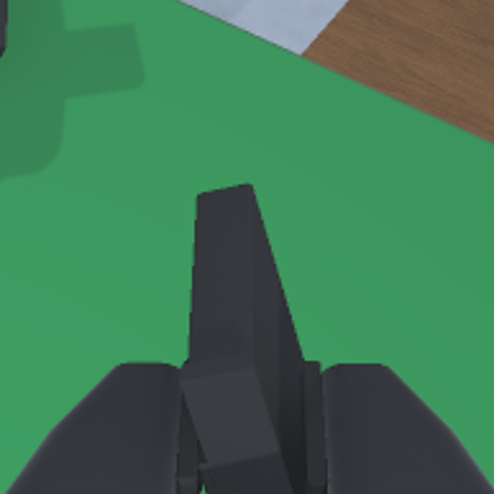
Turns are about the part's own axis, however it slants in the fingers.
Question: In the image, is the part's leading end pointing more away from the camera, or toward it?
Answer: Away

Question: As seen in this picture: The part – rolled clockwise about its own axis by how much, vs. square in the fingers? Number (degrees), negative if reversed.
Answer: -14.0

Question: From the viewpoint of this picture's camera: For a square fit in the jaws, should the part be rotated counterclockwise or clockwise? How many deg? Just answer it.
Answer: 14.0° clockwise

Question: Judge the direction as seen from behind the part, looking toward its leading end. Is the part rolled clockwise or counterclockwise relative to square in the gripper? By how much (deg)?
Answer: 14.0° counterclockwise

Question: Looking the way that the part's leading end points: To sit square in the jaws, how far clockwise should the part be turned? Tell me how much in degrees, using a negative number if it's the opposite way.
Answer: 14.0
